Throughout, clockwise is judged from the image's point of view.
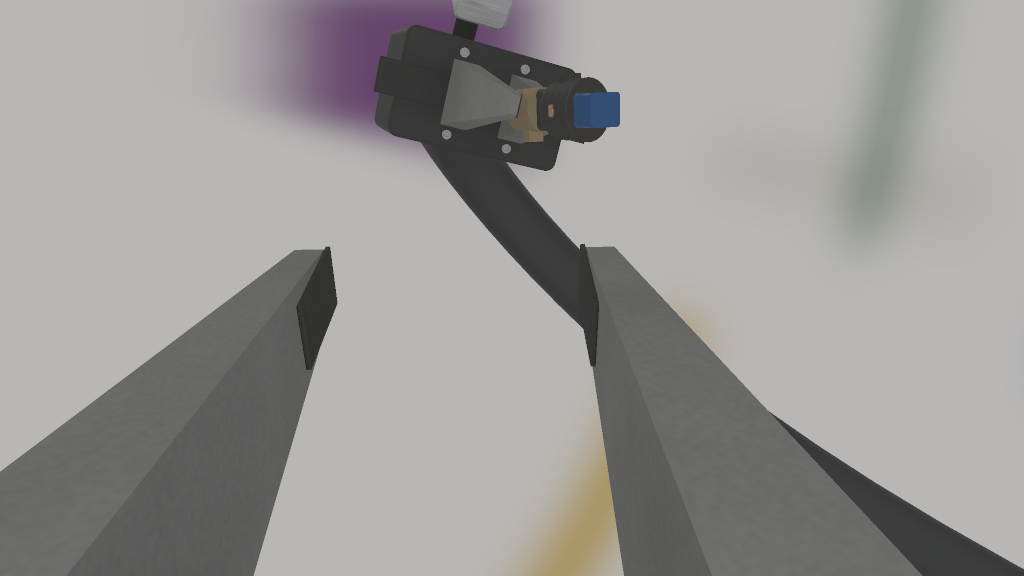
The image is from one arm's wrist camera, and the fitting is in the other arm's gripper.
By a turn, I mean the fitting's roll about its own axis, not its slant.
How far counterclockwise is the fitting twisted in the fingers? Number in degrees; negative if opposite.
16
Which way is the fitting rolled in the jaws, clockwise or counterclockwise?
Counterclockwise
